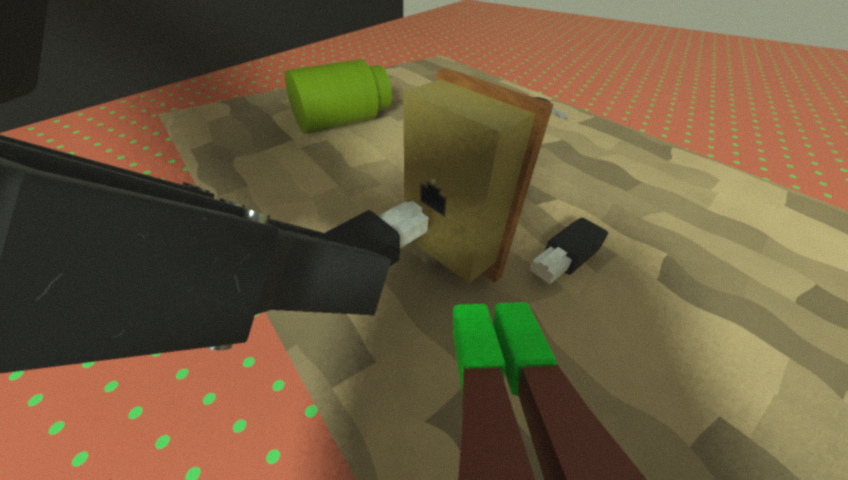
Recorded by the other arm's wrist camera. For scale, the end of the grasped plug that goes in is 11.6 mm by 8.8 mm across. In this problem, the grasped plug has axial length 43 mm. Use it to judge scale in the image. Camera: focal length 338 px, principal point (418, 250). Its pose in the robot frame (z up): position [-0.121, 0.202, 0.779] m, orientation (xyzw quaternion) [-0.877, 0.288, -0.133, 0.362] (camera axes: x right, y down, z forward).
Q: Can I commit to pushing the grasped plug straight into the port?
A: Not yet. Turn the grasped plug 3 deg counterclockwise, as seen from its tail end. Shift the grasped plug 2.3 mm up in the image and 6.3 mm away from the camera. Then push it straight in.
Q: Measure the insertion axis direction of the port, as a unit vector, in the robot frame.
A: [0.99, 0.12, 0.00]
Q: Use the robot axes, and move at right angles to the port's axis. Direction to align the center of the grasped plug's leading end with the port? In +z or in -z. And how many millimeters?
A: -z, 3.1 mm
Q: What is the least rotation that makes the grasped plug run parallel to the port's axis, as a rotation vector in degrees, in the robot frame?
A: [0, 0, 0]
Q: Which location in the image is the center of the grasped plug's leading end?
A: (416, 216)
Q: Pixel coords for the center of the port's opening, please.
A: (432, 199)
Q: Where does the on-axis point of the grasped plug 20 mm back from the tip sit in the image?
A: (372, 241)
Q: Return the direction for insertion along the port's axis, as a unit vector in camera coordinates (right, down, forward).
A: [0.72, -0.48, 0.51]
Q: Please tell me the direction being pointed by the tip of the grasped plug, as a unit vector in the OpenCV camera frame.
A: [0.72, -0.48, 0.51]
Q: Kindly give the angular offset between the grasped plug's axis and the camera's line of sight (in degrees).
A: 57 deg
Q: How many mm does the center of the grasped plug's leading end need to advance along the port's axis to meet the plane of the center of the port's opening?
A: 14.4 mm
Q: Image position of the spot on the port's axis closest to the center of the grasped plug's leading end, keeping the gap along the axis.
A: (405, 215)
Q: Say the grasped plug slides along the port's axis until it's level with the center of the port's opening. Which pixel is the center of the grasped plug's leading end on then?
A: (444, 199)
